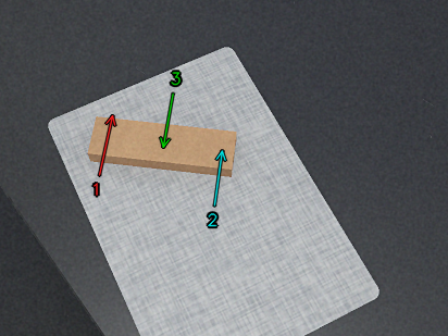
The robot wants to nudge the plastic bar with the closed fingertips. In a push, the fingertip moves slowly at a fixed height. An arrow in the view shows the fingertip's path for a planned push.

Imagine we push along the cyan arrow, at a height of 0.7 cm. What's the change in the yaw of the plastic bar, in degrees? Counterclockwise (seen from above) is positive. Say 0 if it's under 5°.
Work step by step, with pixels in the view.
The push goes from (214, 205) to (222, 151).
In the view, it goes mostly up.
The center of mass is at (163, 146).
The push's line passes right of the center of mass.
Pushing up, right of the center of mass, turns it counterclockwise.
Answer: 23
